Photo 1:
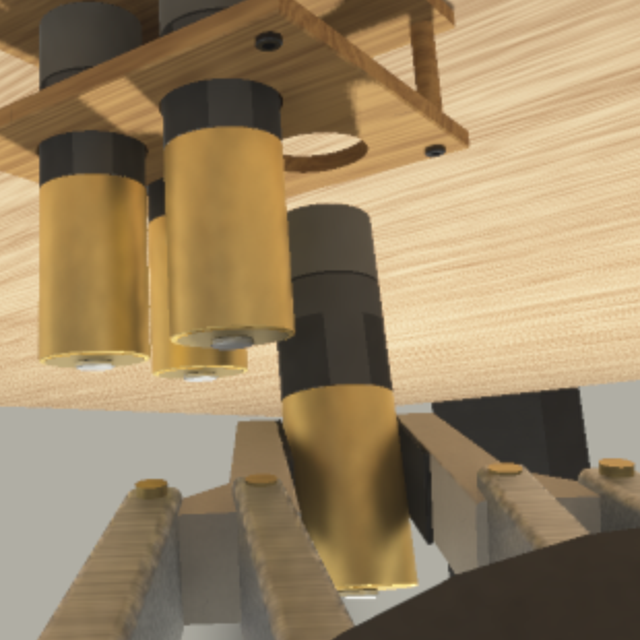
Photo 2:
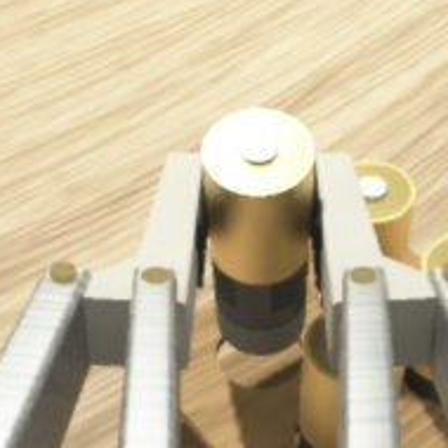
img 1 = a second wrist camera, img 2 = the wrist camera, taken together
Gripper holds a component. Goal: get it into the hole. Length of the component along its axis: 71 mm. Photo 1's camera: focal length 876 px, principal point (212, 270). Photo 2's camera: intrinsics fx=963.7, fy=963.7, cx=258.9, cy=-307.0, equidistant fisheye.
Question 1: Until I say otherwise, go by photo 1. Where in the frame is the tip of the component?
(318, 225)
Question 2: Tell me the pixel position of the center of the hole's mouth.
(313, 154)
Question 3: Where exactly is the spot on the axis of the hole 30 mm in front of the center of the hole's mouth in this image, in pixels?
(324, 295)
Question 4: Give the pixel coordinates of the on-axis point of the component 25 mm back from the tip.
(331, 342)
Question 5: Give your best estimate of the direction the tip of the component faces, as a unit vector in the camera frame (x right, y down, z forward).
[-0.05, -0.92, 0.38]
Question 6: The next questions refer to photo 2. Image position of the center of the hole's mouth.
(260, 353)
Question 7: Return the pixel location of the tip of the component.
(261, 319)
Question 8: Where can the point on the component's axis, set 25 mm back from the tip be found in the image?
(260, 269)
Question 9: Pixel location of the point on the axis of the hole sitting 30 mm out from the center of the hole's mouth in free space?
(260, 283)
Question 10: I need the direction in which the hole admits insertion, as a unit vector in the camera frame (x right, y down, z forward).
[0.00, 0.96, 0.29]
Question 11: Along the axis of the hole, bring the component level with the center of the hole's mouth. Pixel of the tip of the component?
(261, 353)
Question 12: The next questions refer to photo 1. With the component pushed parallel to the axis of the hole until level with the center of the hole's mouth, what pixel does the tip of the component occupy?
(313, 154)
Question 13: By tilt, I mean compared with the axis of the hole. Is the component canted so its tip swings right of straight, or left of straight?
Left
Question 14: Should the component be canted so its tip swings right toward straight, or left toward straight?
Right
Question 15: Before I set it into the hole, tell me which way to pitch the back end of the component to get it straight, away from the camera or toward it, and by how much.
Away from the camera by 8°
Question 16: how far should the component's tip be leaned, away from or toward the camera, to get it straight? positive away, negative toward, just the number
-8°
